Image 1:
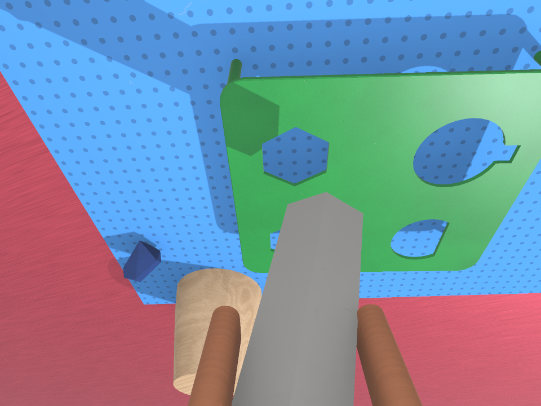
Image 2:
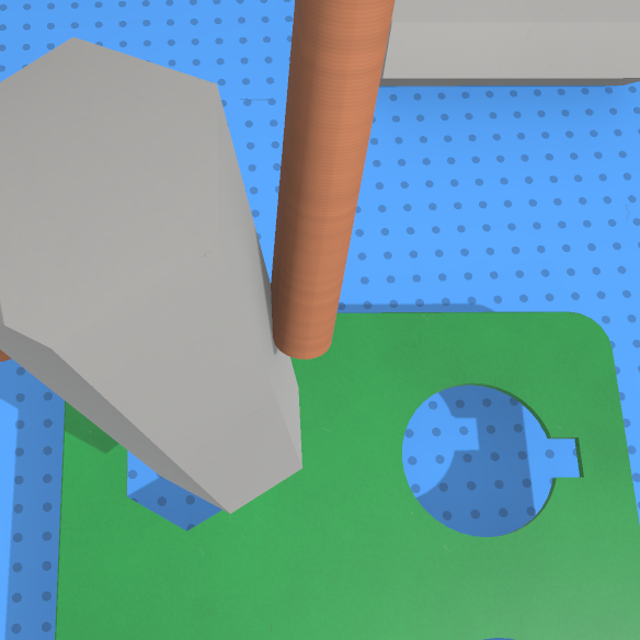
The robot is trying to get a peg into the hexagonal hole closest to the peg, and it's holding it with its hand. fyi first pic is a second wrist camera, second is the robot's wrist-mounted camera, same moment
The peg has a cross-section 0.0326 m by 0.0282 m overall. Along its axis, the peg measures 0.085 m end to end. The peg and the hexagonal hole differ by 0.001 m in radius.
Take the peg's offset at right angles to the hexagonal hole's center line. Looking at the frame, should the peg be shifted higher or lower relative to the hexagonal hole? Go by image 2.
Higher

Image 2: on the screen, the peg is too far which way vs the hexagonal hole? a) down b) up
a

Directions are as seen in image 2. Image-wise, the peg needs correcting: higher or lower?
Higher

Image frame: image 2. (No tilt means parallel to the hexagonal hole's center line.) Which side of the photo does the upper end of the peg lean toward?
The left.

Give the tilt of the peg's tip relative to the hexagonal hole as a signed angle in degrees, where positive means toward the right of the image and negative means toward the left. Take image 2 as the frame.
+12°

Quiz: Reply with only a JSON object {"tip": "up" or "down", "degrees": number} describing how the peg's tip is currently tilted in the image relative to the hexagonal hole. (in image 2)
{"tip": "down", "degrees": 4}

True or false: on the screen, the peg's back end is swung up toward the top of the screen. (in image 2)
True

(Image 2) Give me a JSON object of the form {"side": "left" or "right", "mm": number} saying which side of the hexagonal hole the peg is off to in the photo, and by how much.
{"side": "right", "mm": 9}

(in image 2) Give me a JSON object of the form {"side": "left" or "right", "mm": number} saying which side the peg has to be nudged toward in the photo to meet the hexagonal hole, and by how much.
{"side": "left", "mm": 9}
